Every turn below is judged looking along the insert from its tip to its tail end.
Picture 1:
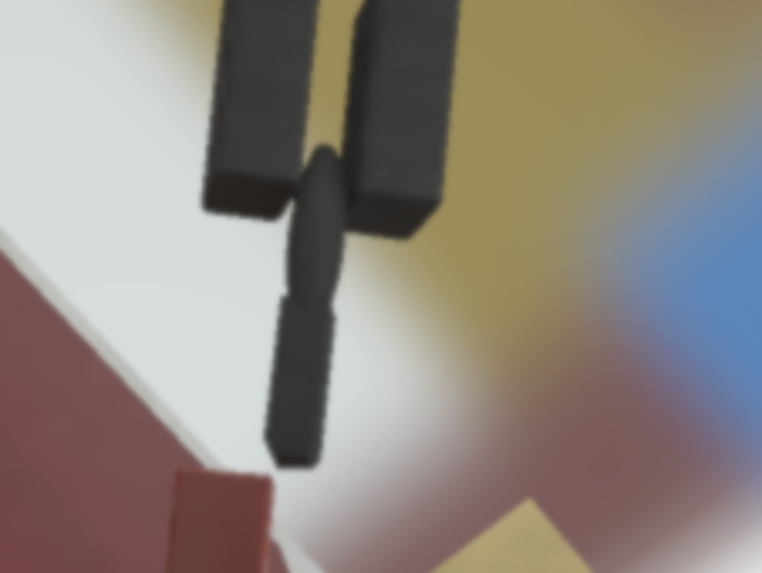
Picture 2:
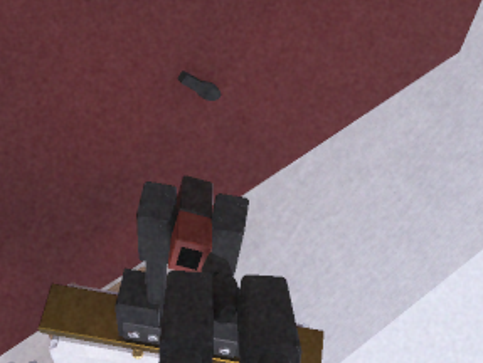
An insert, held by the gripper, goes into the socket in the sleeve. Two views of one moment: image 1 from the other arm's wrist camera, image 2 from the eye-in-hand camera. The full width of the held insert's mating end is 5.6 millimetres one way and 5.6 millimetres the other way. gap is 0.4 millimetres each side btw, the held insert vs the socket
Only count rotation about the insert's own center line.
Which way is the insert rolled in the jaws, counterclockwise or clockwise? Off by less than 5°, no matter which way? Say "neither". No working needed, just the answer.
counterclockwise

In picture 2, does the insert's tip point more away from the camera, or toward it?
away
